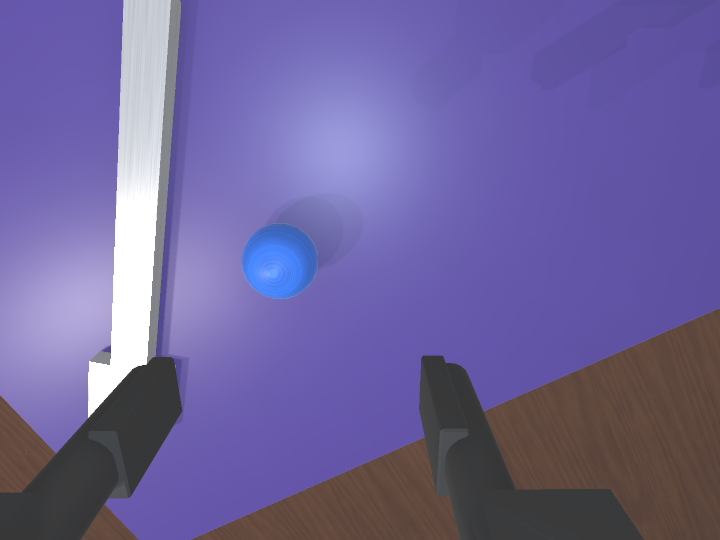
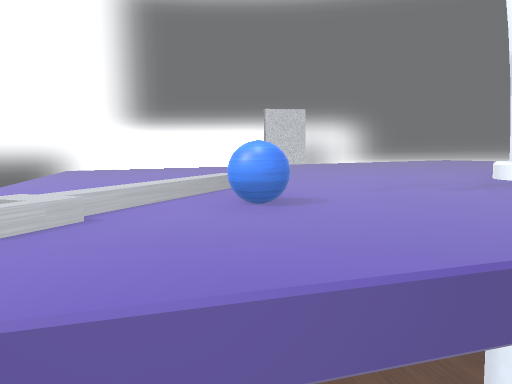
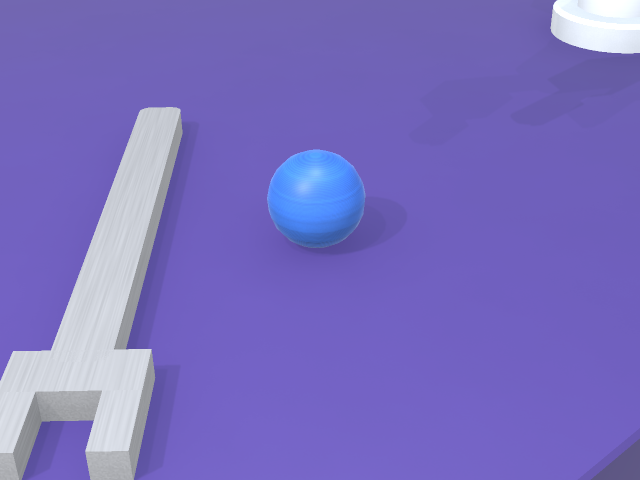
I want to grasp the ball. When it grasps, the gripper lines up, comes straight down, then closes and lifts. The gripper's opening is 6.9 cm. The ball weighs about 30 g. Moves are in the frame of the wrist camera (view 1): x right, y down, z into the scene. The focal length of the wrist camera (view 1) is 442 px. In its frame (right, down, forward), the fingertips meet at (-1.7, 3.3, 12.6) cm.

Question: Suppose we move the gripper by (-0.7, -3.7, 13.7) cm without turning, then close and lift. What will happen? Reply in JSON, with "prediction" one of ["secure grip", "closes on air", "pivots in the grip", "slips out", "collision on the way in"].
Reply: {"prediction": "collision on the way in"}

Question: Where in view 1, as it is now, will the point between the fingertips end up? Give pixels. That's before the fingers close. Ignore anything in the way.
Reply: (318, 263)

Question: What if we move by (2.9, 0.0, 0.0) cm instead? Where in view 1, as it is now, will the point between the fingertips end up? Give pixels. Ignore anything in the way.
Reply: (399, 383)

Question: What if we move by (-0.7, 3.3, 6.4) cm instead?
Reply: (303, 422)

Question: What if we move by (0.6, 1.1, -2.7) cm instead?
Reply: (310, 463)
